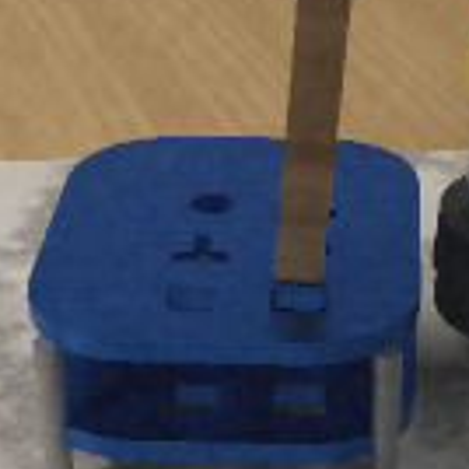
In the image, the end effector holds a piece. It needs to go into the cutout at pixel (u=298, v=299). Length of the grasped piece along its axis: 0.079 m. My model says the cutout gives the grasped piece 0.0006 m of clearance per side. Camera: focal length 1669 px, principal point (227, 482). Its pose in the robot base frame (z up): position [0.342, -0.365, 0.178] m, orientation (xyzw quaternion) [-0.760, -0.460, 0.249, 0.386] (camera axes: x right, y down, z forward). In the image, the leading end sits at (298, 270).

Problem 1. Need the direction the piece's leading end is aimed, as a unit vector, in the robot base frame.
[-0.09, -0.04, -0.99]
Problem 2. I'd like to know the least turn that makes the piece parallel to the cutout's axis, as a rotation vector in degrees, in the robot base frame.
[2, -5, 0]
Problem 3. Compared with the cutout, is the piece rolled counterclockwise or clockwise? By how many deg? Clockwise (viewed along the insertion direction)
Can't tell exactly from this view: somewhere between 21.0 deg clockwise and 13.0 deg counterclockwise. A closer look or another angle would help.
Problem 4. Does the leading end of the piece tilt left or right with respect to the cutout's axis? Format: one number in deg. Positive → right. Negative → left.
-4.6
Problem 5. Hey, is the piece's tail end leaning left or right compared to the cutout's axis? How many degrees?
right, 4.6 deg
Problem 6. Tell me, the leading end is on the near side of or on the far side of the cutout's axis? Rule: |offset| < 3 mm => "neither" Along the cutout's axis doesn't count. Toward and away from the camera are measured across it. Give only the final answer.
far side
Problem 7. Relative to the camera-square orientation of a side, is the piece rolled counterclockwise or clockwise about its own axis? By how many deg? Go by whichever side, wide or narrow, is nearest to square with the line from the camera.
Can't tell exactly from this view: probably between 10.0 deg clockwise and 24.0 deg counterclockwise. A closer look or another angle would help.
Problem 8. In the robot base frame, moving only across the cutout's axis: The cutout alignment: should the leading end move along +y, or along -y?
-y
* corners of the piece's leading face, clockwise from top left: (279, 257), (320, 261), (318, 283), (276, 279)
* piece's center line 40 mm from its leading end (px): (318, 58)
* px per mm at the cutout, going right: 5.8
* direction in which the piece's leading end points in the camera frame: [-0.05, 0.78, 0.63]
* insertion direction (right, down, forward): [0.02, 0.82, 0.58]
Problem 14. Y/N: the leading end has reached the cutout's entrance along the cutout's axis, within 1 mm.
yes
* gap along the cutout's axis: 0.7 mm
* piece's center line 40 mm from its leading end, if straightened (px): (298, 52)
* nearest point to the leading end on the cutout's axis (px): (298, 296)
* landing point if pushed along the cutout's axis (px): (298, 273)
